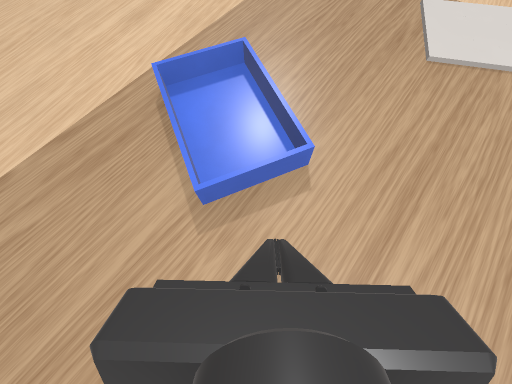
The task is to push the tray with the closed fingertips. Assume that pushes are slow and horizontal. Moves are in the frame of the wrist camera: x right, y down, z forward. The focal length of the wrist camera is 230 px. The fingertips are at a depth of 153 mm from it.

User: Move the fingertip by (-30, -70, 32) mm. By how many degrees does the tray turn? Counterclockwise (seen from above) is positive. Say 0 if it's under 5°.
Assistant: 0

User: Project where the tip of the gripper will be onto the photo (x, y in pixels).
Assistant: (234, 146)
